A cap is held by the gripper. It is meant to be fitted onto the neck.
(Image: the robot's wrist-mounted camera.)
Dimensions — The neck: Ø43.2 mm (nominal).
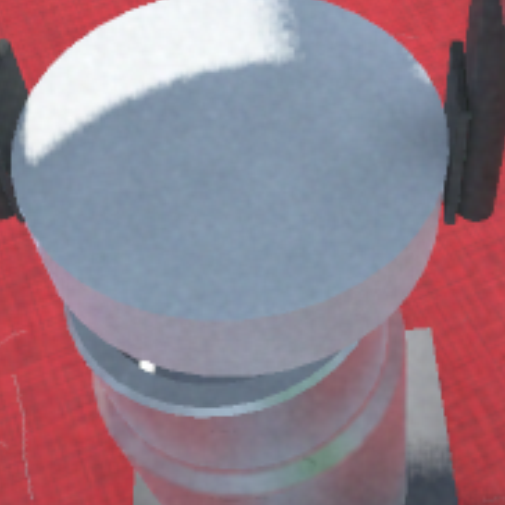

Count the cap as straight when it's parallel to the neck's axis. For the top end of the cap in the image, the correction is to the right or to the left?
left
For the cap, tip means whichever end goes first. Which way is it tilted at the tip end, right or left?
left
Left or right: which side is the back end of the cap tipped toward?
Right
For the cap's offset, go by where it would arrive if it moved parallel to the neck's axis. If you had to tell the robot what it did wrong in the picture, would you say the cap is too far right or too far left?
I'd say it's too far right.
